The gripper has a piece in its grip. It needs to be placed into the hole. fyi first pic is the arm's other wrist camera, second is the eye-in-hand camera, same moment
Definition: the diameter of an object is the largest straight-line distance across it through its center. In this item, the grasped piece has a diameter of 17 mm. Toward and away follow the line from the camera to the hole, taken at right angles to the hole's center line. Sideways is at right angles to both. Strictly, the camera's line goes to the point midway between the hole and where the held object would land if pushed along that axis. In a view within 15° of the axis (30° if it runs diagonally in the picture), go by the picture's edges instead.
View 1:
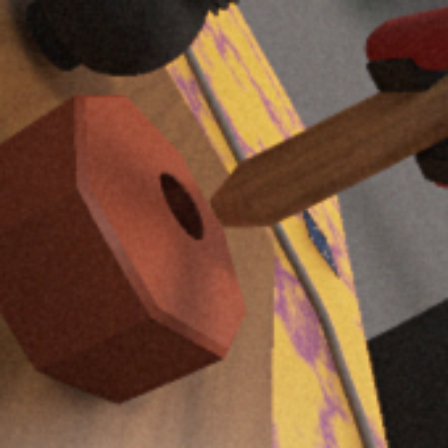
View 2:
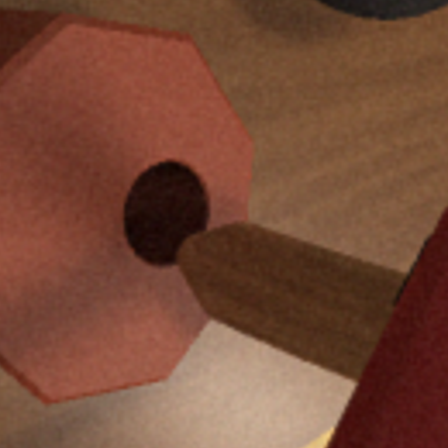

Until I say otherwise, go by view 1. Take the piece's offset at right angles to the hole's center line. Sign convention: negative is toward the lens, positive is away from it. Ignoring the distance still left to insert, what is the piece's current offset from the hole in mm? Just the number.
2

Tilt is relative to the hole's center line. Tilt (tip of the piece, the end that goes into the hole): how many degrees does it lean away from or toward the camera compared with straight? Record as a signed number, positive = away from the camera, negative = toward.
-3°

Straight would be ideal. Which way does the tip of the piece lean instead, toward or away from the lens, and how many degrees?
Toward the lens, 3°

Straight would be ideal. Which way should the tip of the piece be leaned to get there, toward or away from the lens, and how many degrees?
Away from the lens, 3°

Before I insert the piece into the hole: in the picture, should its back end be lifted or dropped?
Lifted

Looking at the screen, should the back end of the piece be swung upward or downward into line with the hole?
upward

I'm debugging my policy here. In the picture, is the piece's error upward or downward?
Downward
